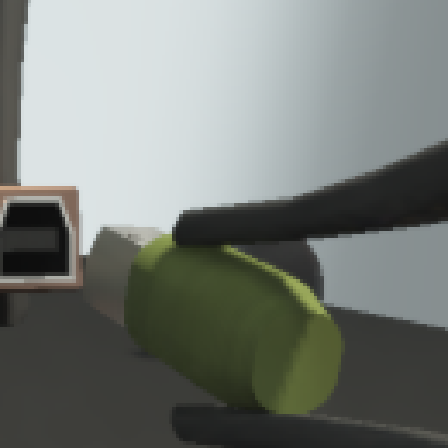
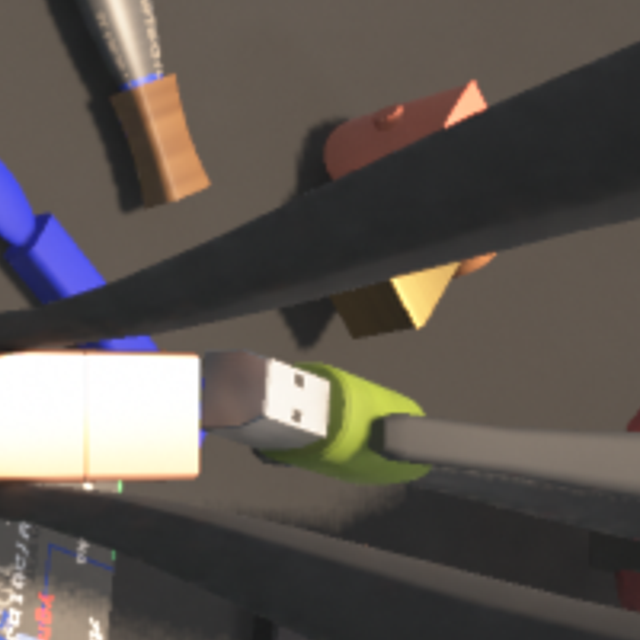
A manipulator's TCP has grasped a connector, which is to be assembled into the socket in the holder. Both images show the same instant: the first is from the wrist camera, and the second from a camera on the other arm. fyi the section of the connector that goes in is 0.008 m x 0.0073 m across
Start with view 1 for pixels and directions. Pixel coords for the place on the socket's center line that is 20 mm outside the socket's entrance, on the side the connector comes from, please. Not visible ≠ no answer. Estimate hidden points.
[145, 230]
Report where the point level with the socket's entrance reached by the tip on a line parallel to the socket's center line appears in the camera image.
[58, 266]
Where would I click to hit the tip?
[123, 262]
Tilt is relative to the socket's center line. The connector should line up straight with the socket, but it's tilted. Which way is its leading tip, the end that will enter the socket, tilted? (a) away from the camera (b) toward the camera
a
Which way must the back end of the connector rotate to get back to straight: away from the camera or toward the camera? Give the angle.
Away from the camera, 11°
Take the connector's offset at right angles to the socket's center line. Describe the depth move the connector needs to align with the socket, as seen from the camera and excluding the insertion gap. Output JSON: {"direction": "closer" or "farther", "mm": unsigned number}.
{"direction": "closer", "mm": 3}
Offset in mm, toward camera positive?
-3 mm
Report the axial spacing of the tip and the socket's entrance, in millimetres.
12
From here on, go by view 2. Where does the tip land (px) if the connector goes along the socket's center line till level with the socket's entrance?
[137, 387]
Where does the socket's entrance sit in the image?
[158, 415]
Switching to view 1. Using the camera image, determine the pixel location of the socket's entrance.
[34, 239]
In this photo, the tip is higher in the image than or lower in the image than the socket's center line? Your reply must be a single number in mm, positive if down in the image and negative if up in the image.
3
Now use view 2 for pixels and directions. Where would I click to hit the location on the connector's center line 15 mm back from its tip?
[309, 416]
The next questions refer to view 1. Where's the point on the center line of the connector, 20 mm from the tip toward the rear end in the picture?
[213, 314]
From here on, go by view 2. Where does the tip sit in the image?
[233, 388]
